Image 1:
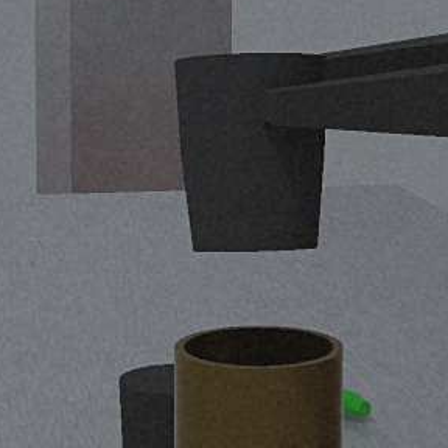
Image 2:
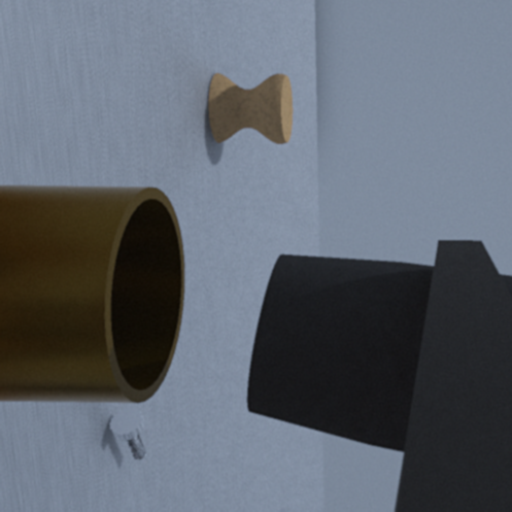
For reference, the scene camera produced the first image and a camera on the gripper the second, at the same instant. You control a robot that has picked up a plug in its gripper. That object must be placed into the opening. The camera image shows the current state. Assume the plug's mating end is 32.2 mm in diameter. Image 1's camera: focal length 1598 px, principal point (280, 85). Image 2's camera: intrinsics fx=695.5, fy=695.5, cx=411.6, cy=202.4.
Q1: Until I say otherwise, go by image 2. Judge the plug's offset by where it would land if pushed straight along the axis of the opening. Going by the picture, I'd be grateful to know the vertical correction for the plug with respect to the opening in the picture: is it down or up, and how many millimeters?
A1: Up, 6.5 mm
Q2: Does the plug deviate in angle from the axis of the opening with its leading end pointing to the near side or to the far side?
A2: Near side
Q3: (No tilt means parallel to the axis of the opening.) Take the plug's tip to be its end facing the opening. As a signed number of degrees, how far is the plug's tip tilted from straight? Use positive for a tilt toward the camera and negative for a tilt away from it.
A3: +4°
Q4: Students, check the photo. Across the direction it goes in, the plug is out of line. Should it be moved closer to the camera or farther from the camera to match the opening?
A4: Closer
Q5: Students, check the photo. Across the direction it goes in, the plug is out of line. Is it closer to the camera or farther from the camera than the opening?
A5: Farther
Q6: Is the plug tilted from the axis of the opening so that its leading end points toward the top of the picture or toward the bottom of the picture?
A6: Up
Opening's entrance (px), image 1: (258, 346)
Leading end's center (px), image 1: (255, 249)
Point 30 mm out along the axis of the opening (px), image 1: (259, 211)
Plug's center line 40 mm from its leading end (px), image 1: (250, 70)
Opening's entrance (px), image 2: (151, 292)
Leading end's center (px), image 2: (267, 331)
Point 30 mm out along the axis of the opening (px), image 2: (322, 295)
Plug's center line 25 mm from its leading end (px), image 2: (406, 354)
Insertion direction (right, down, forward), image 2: [-1.00, -0.01, -0.01]
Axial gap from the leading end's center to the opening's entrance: 20.2 mm
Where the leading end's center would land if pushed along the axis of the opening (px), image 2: (152, 330)
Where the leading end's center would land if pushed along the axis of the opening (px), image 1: (255, 338)
